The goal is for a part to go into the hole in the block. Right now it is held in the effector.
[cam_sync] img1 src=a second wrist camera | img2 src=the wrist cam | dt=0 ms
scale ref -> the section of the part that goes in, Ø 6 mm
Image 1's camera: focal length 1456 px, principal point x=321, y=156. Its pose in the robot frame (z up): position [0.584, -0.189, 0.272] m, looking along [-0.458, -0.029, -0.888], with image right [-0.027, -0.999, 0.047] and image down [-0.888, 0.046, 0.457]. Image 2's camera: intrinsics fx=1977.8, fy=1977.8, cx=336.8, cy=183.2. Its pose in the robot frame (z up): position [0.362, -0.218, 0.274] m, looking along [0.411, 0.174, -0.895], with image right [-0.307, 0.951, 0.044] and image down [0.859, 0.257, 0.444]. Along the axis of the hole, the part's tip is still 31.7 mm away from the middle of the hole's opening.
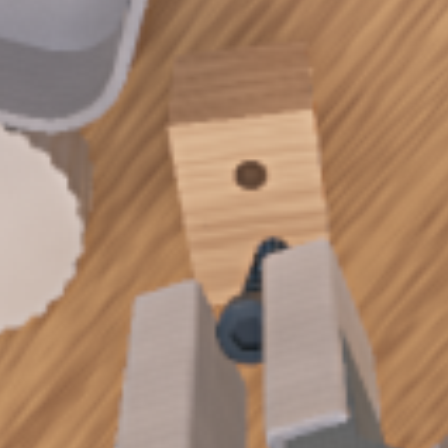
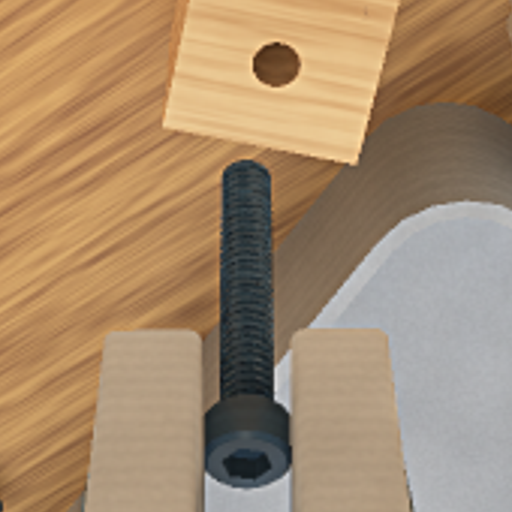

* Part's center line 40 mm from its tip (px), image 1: x=250, y=327
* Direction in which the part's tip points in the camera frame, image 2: [-0.04, -0.69, 0.73]
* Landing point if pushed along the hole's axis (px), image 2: x=245, y=70
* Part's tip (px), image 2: x=246, y=176
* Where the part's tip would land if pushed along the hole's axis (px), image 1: x=270, y=165
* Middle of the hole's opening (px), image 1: x=250, y=175
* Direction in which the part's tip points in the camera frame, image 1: [0.05, -0.19, 0.98]
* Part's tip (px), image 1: x=273, y=253
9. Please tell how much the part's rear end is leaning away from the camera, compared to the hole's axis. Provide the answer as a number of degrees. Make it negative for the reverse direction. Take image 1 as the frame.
-16.1
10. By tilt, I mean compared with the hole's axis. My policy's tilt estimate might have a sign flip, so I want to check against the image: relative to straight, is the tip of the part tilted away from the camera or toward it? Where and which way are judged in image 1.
The tip is tilted away from the camera.
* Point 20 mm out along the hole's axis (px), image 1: x=251, y=229
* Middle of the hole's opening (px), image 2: x=276, y=65
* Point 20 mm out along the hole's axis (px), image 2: x=279, y=128
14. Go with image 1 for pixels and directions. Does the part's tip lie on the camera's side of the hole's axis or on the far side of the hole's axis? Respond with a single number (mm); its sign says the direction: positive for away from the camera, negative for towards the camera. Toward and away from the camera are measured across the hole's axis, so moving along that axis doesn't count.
-2
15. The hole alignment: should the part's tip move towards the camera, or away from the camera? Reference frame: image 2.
Towards
